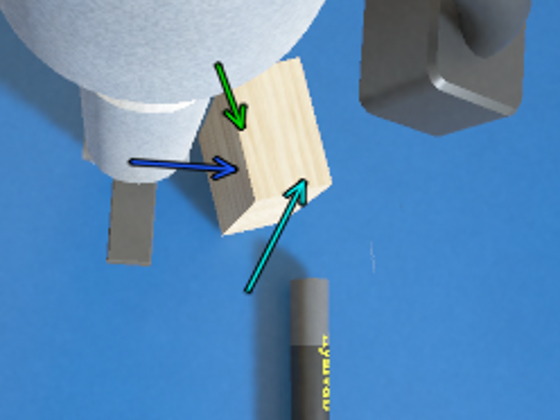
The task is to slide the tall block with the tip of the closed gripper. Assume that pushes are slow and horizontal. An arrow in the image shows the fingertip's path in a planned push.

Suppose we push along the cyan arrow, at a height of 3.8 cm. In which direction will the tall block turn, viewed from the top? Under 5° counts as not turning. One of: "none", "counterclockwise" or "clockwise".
counterclockwise
